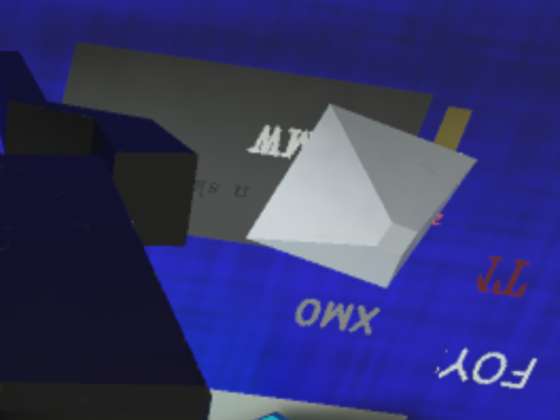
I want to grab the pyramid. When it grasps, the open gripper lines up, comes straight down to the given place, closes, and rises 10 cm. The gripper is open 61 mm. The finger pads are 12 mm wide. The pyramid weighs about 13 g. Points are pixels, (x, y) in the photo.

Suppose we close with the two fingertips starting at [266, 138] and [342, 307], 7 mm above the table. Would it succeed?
No.
